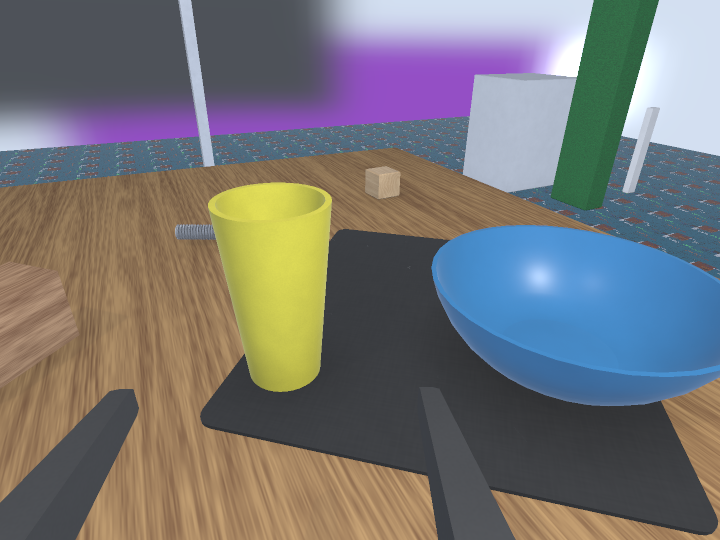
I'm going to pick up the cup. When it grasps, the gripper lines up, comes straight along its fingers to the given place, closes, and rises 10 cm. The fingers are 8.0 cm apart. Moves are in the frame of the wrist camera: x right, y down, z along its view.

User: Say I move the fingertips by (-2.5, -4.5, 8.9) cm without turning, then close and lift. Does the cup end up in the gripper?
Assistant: No.
